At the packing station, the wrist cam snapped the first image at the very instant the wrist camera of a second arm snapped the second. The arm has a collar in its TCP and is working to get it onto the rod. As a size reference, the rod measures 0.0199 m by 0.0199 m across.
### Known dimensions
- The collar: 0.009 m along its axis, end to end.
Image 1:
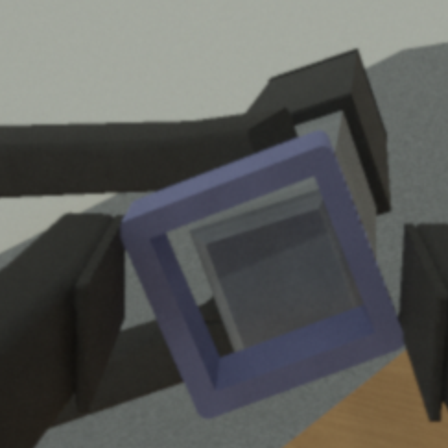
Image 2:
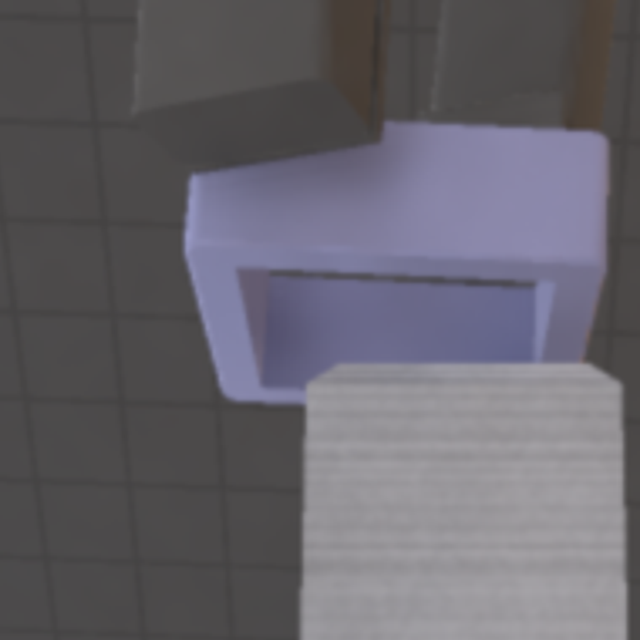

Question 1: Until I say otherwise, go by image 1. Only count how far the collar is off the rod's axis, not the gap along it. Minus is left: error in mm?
-3 mm
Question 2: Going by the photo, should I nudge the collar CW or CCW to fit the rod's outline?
Nudge it 2° CW.
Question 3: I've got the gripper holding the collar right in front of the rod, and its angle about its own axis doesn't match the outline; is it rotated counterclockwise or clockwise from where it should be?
It's rotated 2° counterclockwise from where it should be.
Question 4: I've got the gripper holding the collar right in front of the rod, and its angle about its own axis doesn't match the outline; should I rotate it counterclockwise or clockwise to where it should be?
Rotate it 2° clockwise.
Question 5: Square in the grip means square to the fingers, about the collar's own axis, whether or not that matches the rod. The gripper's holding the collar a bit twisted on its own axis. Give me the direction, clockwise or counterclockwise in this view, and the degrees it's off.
Counterclockwise, 23°
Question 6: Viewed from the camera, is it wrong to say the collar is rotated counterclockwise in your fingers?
No
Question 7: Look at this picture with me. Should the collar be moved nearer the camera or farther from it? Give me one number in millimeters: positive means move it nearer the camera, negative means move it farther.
-4 mm
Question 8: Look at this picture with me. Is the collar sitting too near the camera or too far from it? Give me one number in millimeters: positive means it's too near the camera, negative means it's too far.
+4 mm
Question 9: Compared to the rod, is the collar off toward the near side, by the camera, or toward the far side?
Toward the near side, 4 mm.
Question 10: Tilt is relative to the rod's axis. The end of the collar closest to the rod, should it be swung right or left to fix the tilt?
It should be swung right.
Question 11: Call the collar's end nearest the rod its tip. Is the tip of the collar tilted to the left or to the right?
The tip is tilted to the left.
